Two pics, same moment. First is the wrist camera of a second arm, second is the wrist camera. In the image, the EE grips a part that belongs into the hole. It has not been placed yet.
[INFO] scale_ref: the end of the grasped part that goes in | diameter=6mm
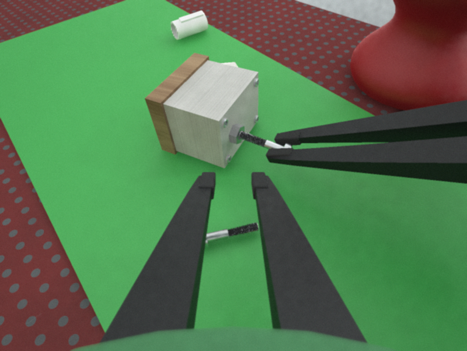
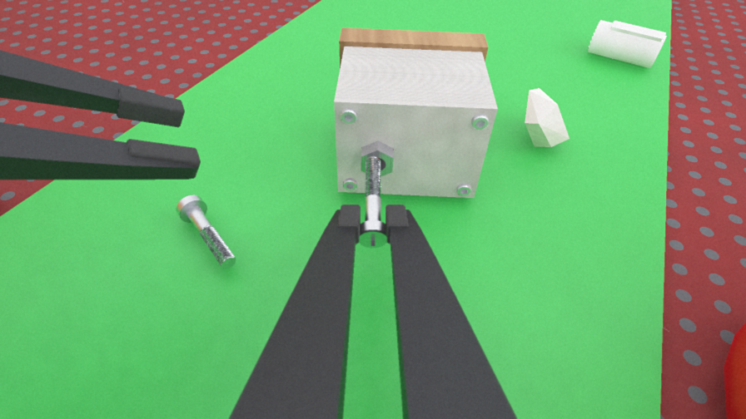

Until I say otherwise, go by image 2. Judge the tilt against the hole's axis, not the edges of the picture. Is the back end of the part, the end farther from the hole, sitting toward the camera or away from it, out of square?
Away from it

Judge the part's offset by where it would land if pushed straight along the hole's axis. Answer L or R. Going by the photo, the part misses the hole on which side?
L

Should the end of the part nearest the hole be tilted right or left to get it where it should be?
right

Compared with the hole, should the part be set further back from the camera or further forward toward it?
Further back

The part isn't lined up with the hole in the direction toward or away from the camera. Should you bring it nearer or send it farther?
Farther

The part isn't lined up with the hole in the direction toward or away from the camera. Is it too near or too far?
Too near
